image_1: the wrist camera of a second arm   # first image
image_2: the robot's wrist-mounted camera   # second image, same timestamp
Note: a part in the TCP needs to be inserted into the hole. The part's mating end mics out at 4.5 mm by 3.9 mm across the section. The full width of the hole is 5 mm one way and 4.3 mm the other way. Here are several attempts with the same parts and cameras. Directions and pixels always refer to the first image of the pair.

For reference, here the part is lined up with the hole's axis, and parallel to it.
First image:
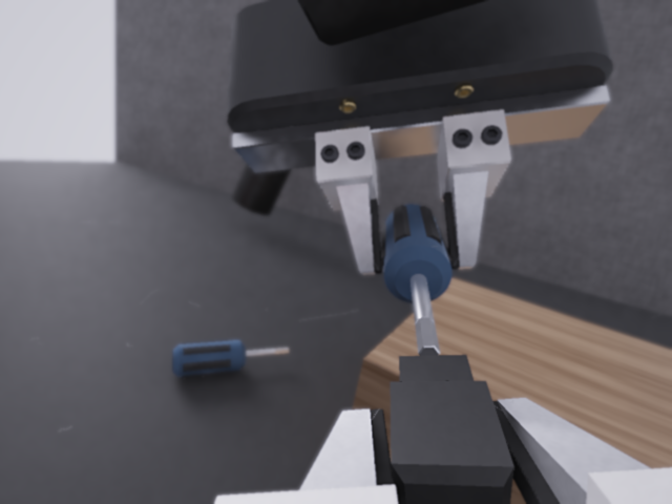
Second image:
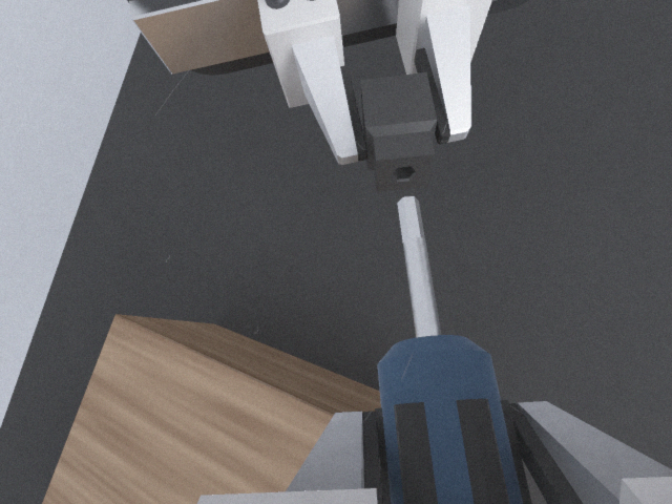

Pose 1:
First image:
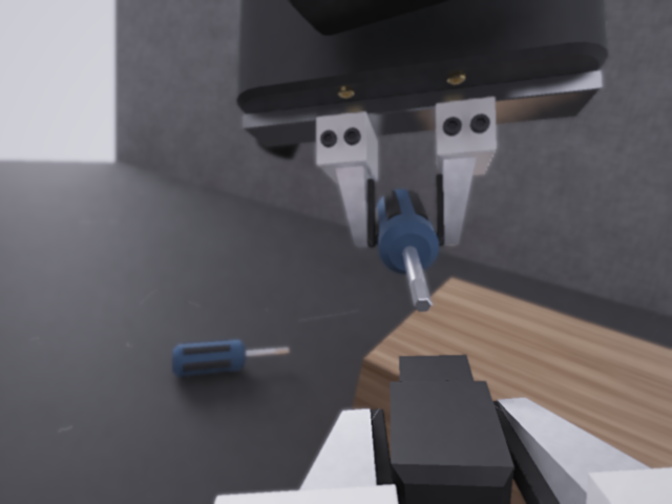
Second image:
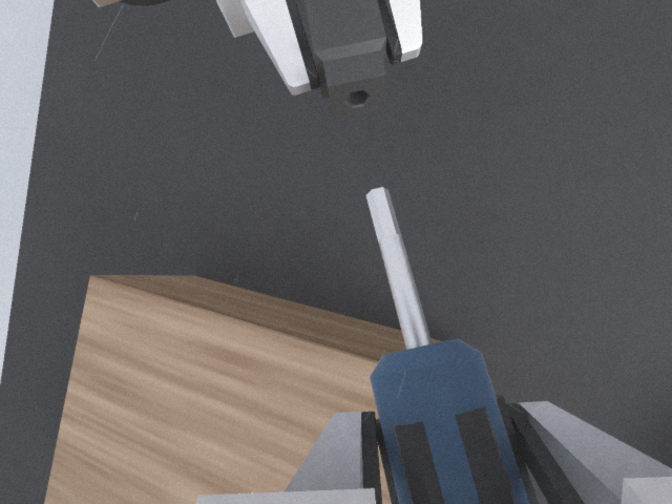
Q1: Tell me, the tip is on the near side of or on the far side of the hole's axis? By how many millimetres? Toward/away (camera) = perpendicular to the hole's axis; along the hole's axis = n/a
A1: 1 mm to the near side
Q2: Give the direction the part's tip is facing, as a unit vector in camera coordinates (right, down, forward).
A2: [-0.07, 0.42, -0.90]
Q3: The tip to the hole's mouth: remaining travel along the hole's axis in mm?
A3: 23 mm

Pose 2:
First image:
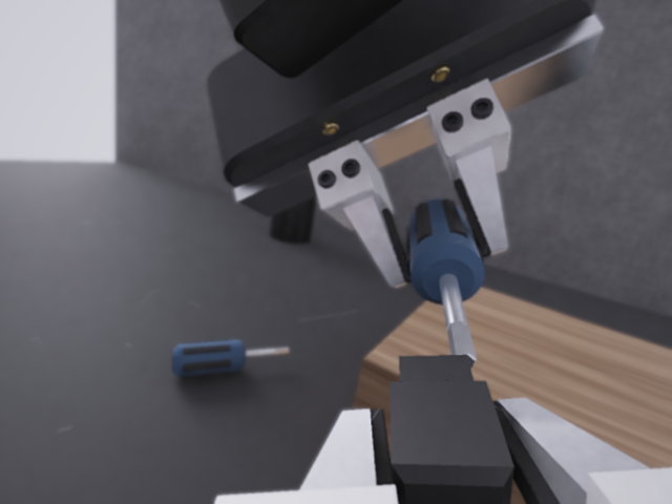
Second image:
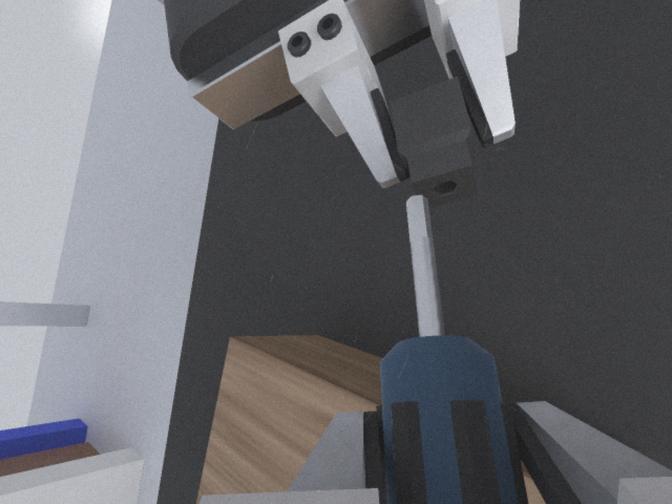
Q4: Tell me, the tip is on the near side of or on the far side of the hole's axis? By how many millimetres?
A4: 1 mm to the near side
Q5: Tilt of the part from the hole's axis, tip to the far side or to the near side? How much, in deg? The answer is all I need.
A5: 0.1 degrees to the far side
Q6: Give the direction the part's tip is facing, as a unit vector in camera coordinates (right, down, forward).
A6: [-0.16, 0.44, -0.88]
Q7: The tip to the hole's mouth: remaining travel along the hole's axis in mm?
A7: 2 mm

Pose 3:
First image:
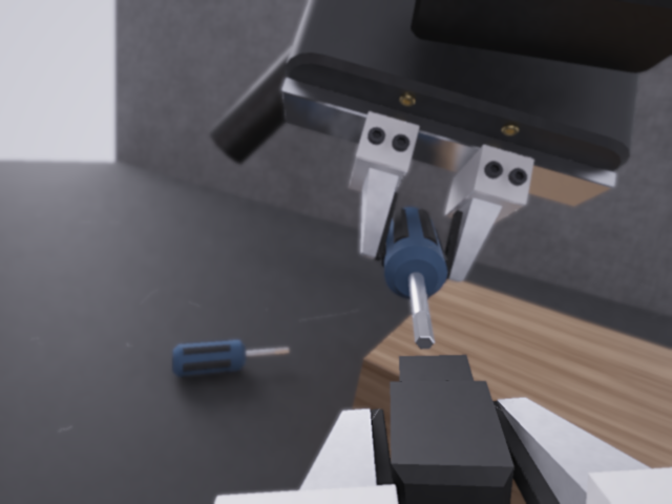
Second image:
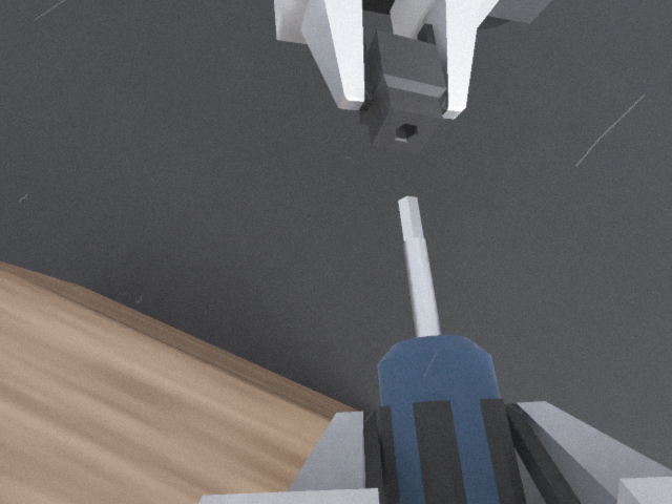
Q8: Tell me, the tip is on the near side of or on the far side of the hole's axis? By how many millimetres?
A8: 4 mm to the far side
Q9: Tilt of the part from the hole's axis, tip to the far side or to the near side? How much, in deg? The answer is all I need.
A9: 0.0 degrees
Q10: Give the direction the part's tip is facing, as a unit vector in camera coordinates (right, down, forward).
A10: [-0.12, 0.43, -0.90]
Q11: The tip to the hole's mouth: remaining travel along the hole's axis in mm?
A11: 15 mm

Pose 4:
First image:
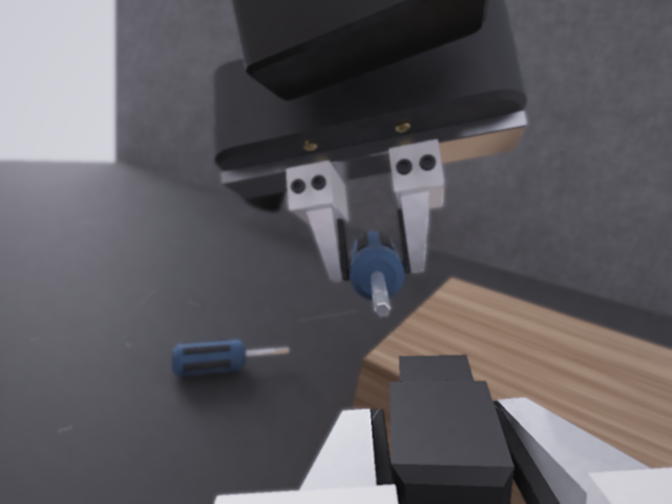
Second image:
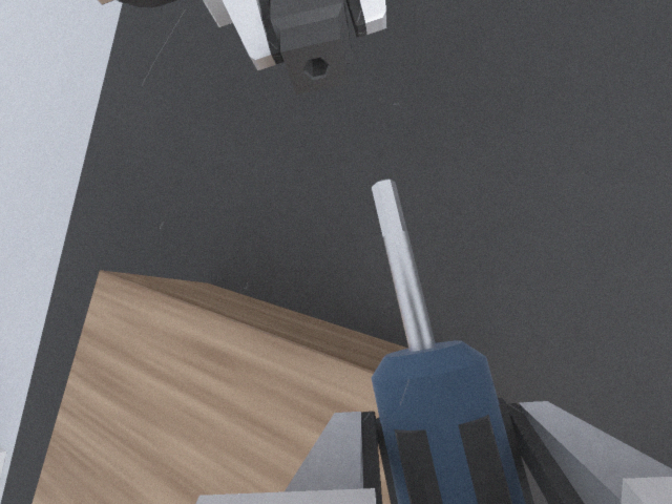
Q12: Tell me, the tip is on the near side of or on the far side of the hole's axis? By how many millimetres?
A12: 3 mm to the far side
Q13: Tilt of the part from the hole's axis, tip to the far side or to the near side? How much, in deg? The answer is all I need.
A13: 12.4 degrees to the near side
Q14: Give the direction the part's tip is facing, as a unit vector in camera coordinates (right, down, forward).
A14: [-0.06, 0.22, -0.97]
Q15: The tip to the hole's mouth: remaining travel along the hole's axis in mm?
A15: 28 mm

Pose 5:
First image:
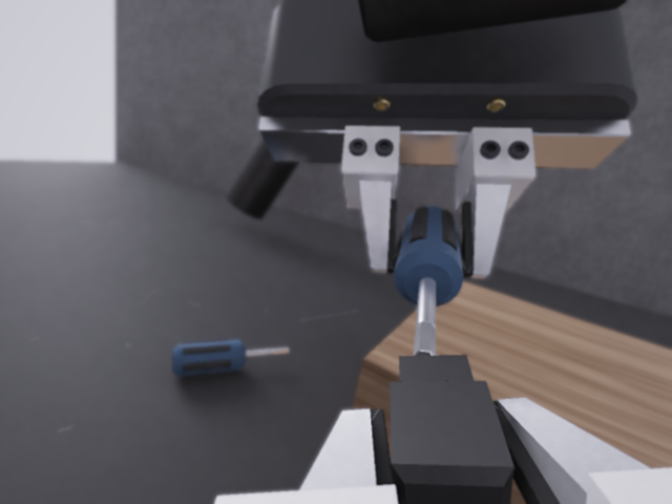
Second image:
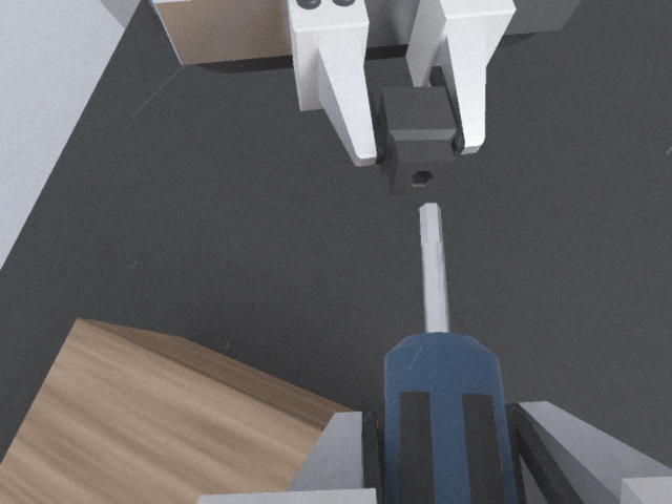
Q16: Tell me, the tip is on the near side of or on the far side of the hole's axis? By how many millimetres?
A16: 1 mm to the far side
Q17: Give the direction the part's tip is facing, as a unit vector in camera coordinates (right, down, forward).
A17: [-0.24, 0.43, -0.87]
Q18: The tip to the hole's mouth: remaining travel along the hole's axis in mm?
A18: 7 mm
